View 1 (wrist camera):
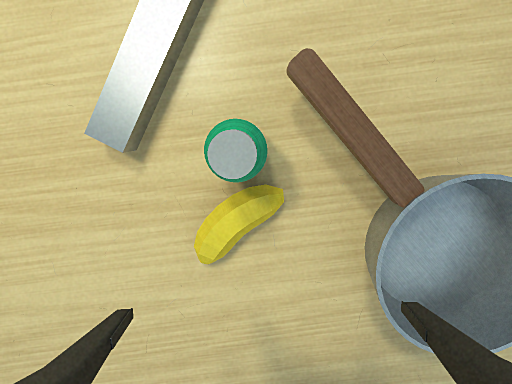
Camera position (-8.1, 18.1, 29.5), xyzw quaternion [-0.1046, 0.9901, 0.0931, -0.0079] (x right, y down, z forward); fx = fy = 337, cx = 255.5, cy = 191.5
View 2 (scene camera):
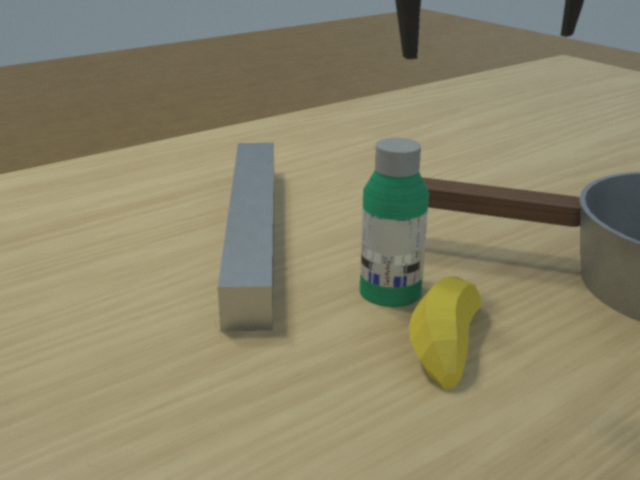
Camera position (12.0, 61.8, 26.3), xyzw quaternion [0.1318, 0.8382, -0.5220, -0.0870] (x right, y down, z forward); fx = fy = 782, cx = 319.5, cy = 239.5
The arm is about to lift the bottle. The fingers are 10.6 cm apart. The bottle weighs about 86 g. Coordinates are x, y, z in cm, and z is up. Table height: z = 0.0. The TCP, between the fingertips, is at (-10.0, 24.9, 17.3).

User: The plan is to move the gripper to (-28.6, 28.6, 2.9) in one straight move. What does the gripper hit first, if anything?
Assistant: The pan
